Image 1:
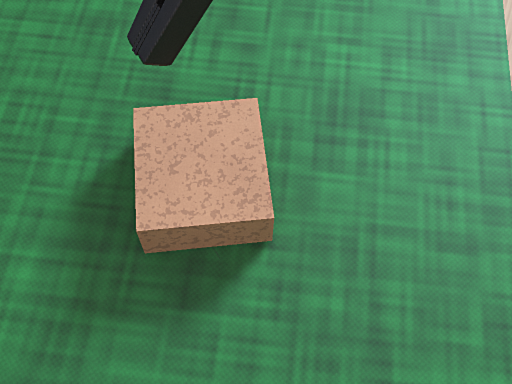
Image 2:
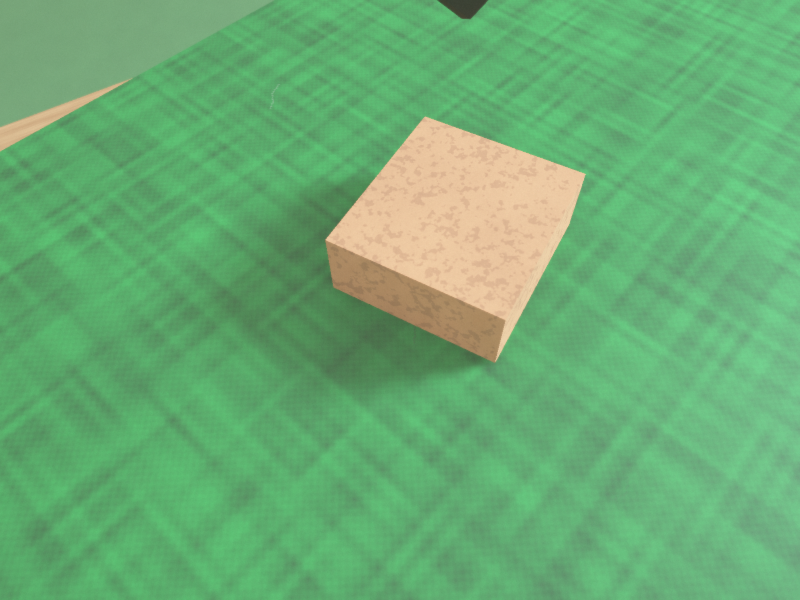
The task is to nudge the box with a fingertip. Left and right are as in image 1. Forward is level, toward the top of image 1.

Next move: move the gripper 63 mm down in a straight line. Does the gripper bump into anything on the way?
Yes
